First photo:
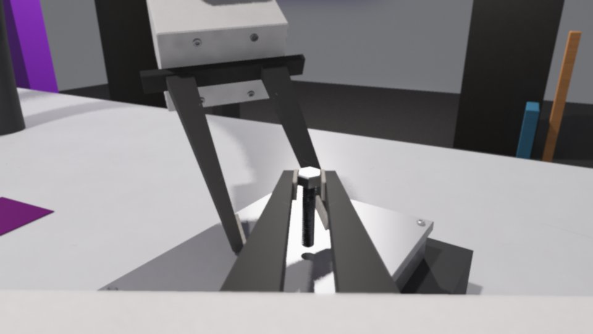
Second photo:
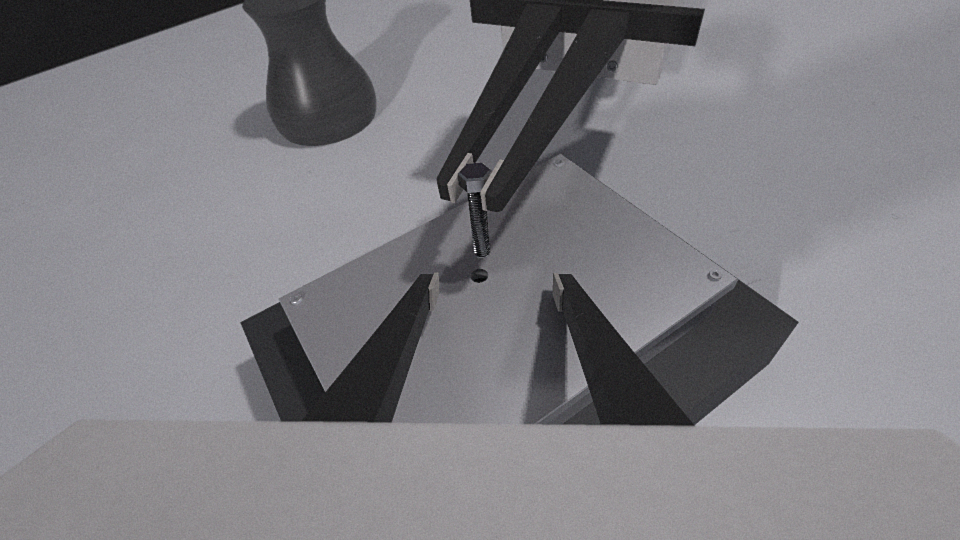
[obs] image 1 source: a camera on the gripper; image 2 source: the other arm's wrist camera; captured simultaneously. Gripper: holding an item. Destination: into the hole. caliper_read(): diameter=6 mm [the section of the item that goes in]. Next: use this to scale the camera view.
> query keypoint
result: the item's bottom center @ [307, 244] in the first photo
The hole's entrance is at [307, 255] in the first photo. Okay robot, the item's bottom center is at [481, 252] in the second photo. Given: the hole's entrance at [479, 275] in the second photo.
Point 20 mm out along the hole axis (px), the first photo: [308, 216]
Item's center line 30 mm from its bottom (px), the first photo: [309, 183]
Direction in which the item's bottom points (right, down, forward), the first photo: [-0.01, 0.91, 0.42]
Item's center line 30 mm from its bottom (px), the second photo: [475, 183]
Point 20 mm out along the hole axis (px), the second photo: [474, 237]
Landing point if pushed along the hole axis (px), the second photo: [483, 268]
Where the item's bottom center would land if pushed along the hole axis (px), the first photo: [307, 260]

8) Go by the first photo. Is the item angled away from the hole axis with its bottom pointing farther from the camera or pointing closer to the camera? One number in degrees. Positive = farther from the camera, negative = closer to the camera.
+4

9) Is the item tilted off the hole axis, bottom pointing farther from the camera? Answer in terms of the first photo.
Yes

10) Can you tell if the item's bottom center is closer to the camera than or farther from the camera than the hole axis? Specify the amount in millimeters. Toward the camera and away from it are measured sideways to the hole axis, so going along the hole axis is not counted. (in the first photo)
Closer, 3.9 mm

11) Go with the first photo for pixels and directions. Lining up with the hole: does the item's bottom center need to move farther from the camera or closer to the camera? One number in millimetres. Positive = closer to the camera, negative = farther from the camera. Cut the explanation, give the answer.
-3.9
